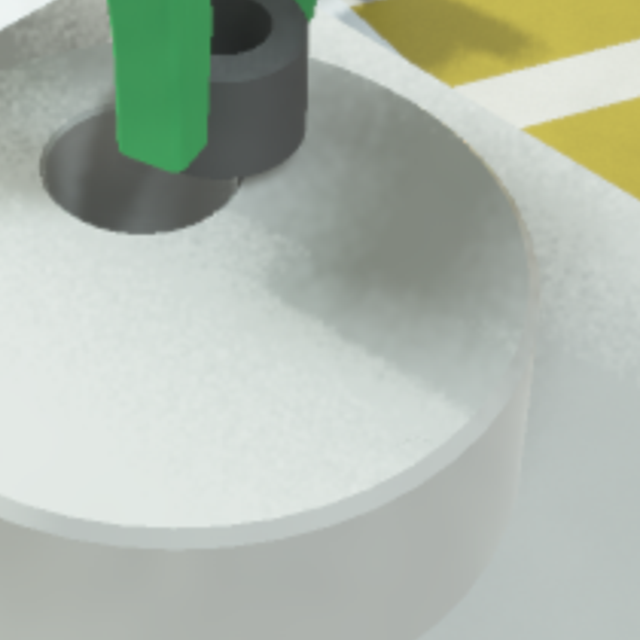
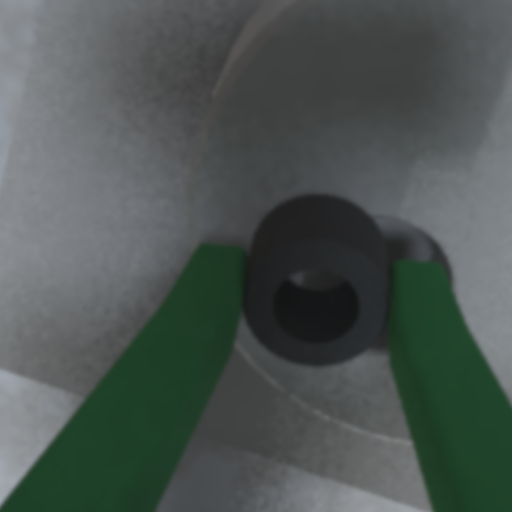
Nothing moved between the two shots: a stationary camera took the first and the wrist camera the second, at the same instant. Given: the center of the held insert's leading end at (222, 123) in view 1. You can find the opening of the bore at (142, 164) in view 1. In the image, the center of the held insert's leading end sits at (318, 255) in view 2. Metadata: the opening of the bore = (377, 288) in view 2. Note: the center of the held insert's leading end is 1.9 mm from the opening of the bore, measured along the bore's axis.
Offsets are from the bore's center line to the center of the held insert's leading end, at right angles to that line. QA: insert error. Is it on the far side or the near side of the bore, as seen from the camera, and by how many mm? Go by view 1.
Far side, 6.0 mm

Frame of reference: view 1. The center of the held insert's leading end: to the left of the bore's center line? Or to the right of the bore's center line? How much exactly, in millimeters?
10.1 mm right

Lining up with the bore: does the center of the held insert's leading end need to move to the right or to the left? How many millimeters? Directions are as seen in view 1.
10.1 mm left

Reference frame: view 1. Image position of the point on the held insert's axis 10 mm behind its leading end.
(222, 62)

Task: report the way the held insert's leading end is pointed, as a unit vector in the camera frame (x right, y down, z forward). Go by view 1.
[-0.02, 0.85, 0.53]

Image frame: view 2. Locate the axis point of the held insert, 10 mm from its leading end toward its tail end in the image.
(316, 286)

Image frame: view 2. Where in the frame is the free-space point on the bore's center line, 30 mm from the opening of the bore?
(382, 393)

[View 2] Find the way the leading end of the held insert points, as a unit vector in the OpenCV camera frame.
[0.07, -0.47, 0.88]

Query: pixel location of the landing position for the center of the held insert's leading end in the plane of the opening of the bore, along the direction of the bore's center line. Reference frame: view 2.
(318, 250)

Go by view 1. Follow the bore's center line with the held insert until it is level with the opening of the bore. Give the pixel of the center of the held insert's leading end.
(221, 134)

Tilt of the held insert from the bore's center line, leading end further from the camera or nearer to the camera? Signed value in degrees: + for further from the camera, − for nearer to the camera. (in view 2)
-1

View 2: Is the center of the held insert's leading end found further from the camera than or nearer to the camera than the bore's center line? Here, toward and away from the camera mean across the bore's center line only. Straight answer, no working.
Nearer

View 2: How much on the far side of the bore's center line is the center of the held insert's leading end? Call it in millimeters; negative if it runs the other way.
-6.8
